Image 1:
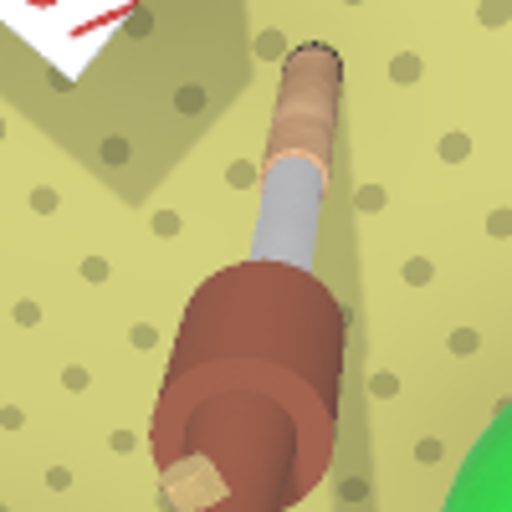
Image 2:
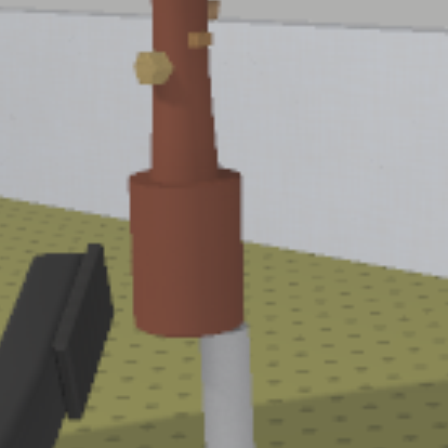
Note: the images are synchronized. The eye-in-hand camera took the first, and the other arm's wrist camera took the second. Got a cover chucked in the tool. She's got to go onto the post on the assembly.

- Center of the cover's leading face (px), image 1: x=261, y=335
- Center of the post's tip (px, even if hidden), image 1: x=261, y=377
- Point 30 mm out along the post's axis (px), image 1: x=239, y=505
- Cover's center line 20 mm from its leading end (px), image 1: x=244, y=418
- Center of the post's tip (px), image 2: x=223, y=326
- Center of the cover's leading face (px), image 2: x=189, y=322
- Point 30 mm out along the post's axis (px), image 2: x=214, y=149
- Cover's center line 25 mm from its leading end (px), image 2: x=184, y=175
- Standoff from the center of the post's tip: 1 mm
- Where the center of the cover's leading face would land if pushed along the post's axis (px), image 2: x=189, y=329
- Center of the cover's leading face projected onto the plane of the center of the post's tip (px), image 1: x=262, y=330
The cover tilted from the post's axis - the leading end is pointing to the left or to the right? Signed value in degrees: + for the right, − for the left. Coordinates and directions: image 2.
-1
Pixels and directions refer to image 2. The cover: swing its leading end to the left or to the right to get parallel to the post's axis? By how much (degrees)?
Right, 1°
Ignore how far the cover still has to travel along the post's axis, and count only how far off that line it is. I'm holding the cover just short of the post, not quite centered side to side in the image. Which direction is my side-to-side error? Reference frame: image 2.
Leftward.
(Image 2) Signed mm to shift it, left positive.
-6 mm
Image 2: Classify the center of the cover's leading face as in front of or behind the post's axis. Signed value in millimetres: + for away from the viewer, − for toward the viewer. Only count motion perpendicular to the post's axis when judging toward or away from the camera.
-1
